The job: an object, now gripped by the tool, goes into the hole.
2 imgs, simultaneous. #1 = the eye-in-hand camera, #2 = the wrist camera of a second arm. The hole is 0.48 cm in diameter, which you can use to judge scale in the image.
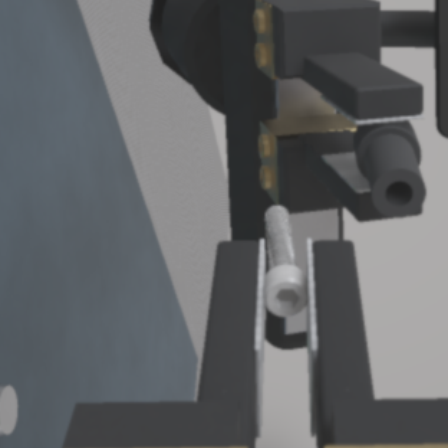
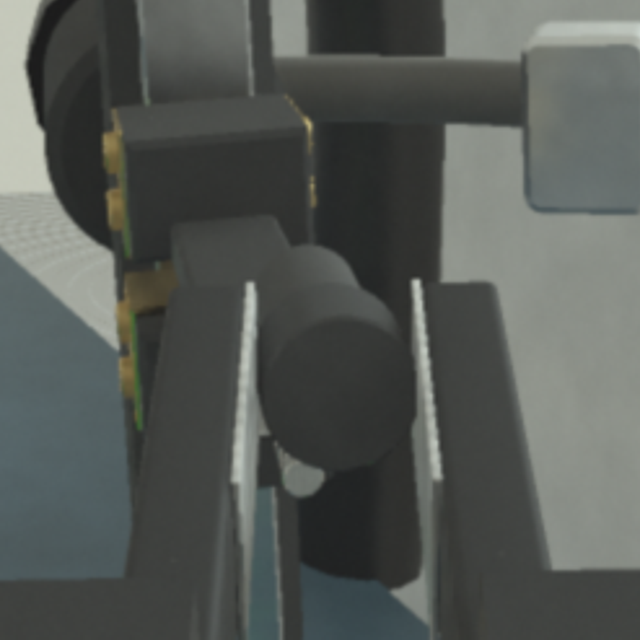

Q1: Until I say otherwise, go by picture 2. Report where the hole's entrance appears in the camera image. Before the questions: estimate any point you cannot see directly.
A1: (305, 295)
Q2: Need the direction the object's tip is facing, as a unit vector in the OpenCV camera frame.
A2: [0.14, 0.21, -0.97]
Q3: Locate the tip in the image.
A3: (303, 478)
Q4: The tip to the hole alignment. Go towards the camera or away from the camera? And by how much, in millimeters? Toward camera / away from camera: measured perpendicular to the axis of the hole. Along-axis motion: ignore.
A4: 20.1 mm towards
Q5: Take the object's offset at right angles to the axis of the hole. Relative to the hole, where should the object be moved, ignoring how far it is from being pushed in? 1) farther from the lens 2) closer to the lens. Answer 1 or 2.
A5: 2
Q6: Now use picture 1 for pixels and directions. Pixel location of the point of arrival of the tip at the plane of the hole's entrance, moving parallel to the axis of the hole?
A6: (277, 196)
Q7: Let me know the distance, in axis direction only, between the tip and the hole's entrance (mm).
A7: 7.2
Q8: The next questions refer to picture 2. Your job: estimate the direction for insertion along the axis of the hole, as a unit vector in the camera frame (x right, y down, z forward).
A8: [0.14, 0.14, -0.98]
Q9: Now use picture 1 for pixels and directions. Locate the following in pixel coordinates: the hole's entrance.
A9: (399, 193)
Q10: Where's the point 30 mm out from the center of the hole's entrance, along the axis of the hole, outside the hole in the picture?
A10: (425, 288)
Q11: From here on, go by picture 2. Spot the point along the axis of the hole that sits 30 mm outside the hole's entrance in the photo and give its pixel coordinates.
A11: (273, 208)
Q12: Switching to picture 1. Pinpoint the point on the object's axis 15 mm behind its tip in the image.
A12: (282, 263)
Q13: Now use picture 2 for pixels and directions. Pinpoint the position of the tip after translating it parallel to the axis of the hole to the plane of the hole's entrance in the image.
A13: (312, 512)
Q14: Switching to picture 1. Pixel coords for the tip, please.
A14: (277, 216)
